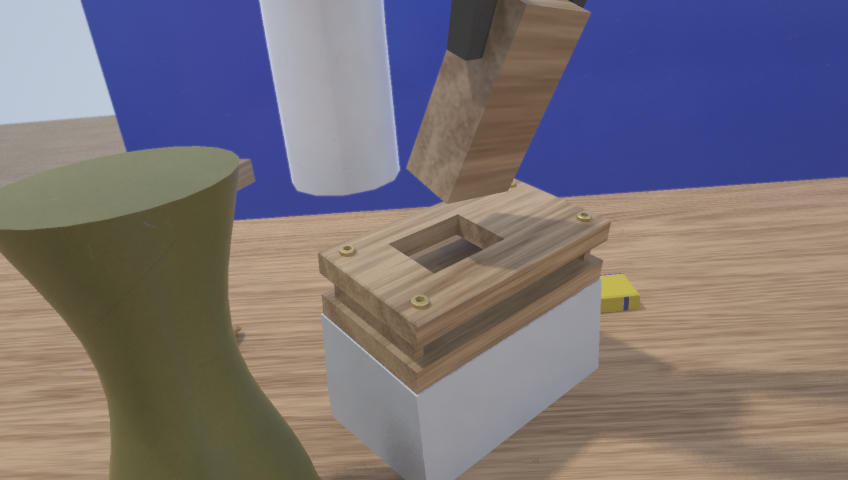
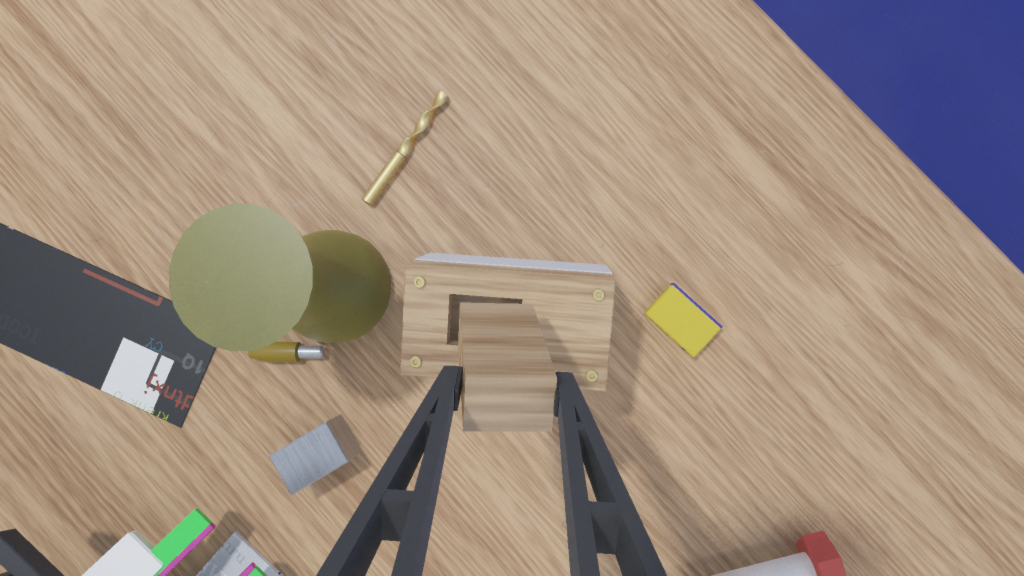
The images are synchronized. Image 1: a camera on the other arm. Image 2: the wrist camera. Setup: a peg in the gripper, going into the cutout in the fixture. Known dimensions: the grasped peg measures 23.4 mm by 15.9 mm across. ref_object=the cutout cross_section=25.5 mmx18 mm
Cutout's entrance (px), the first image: [447, 241]
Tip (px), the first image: [458, 180]
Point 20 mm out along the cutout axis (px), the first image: [449, 172]
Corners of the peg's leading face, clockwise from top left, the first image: [406, 168], [468, 159], [508, 191], [446, 204]
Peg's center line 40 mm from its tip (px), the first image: [519, 29]
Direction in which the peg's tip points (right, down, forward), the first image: [-0.31, 0.78, 0.55]
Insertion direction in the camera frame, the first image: [-0.01, 0.86, 0.52]
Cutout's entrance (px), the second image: [484, 321]
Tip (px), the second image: [495, 325]
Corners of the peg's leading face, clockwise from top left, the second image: [459, 302], [532, 304], [529, 348], [458, 347]
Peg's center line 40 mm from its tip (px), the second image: [506, 389]
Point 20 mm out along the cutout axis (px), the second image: [477, 333]
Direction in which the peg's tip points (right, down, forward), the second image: [-0.09, -0.38, 0.92]
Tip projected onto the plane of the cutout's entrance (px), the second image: [499, 317]
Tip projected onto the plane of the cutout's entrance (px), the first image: [455, 232]

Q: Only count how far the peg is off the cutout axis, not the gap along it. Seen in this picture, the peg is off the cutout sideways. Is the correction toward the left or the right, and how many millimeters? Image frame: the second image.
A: Toward the left, 5 mm

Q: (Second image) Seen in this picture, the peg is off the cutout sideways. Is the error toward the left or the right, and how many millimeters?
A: Toward the right, 5 mm

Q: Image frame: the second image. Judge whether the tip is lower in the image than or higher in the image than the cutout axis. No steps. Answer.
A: Higher

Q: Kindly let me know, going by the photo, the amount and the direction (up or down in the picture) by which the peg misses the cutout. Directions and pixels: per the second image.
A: Up, 2 mm

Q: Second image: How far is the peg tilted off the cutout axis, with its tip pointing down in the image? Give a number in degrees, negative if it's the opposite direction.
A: -15

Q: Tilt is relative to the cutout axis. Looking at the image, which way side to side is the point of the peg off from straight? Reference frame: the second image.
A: Left

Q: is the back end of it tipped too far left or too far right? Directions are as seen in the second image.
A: right

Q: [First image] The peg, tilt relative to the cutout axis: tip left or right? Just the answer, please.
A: Left
